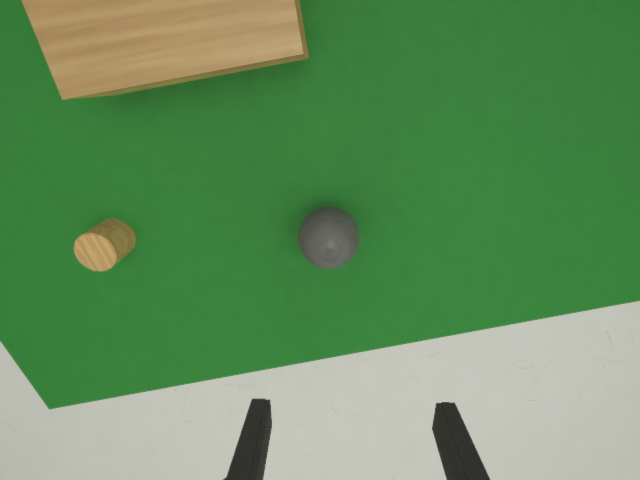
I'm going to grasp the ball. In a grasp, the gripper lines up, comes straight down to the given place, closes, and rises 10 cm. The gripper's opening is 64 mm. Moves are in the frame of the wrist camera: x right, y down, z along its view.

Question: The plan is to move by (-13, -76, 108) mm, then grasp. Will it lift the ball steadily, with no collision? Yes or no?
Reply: Yes

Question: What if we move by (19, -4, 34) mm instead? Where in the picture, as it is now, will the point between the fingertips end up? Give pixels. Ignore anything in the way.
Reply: (385, 374)

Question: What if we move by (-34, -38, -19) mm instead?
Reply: (257, 328)

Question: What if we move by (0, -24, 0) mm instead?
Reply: (352, 353)

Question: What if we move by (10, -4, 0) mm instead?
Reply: (378, 403)

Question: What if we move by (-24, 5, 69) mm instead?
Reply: (301, 366)

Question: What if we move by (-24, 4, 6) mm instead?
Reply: (292, 417)

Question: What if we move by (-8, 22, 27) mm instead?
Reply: (329, 434)
